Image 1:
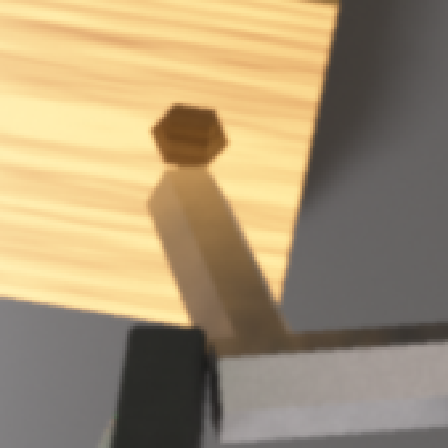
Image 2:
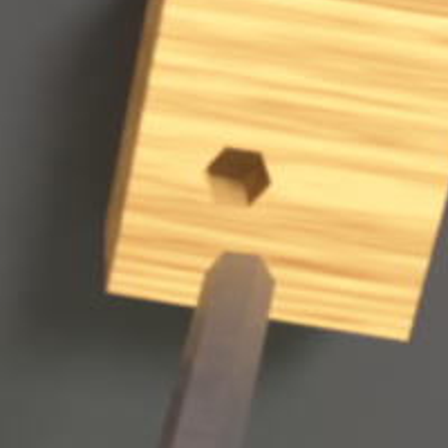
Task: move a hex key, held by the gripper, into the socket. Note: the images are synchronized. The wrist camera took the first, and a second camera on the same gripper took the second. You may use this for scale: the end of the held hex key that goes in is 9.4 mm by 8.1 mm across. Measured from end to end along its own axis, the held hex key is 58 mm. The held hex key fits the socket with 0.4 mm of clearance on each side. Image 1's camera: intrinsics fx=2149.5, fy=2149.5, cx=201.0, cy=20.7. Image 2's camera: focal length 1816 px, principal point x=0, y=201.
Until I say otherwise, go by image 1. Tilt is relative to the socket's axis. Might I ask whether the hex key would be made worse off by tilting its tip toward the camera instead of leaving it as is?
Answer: No
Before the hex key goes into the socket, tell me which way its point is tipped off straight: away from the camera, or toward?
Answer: Away
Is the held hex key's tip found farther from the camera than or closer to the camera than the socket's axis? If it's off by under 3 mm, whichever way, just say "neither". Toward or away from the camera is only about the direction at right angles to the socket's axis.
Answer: Closer
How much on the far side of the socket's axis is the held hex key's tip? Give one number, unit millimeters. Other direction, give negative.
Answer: -5
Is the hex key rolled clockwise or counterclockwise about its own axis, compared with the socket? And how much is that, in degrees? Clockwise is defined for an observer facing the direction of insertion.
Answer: Counterclockwise, 9°
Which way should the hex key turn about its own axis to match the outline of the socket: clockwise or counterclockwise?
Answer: Clockwise
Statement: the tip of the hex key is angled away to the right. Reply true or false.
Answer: false
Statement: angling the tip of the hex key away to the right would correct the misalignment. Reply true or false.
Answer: true
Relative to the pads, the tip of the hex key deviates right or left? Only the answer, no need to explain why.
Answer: Left
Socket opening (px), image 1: x=189, y=137
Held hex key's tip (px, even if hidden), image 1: x=186, y=199
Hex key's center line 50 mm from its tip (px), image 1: x=260, y=374
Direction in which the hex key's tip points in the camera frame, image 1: [-0.14, -0.24, 0.96]
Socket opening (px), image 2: x=237, y=177
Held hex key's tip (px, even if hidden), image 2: x=240, y=275
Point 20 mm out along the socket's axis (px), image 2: x=248, y=232
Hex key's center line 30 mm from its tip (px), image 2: x=206, y=418
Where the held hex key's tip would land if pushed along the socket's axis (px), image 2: x=228, y=207
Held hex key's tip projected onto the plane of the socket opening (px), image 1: x=197, y=104
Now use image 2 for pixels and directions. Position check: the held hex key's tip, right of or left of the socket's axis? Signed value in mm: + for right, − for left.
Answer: -2
